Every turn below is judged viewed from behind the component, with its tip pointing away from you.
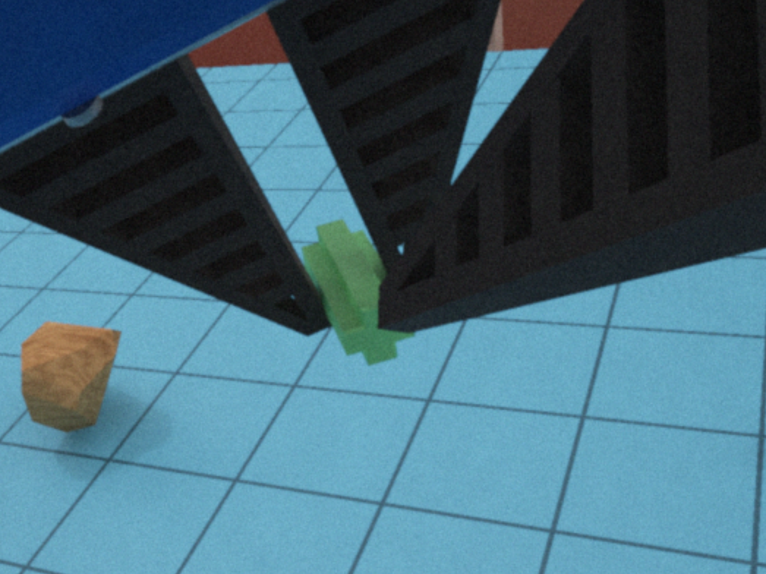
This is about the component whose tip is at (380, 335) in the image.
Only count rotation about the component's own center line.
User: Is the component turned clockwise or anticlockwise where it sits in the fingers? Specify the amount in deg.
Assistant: 15 deg anticlockwise
